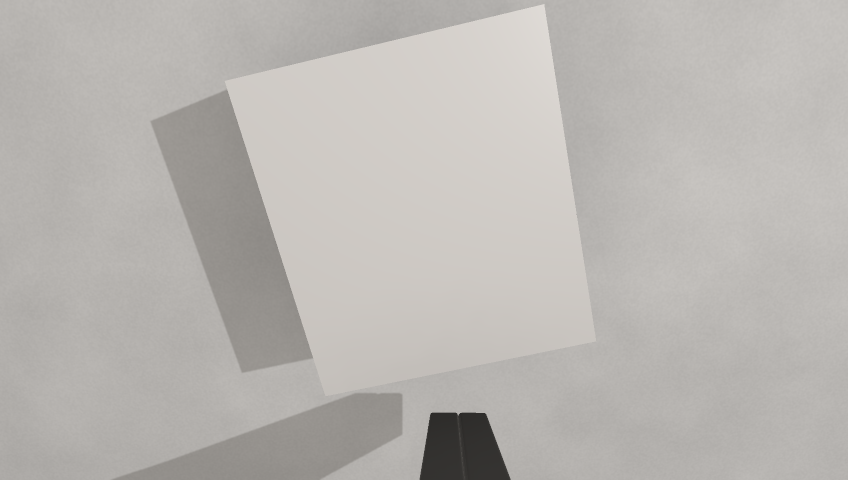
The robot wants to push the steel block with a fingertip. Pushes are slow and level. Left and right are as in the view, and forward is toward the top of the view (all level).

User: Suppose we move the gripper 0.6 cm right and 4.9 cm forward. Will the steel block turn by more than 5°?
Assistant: Yes.

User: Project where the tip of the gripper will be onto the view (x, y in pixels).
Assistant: [486, 246]

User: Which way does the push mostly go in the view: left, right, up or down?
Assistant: up

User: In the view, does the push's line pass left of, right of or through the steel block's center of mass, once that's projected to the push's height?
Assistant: Right of it
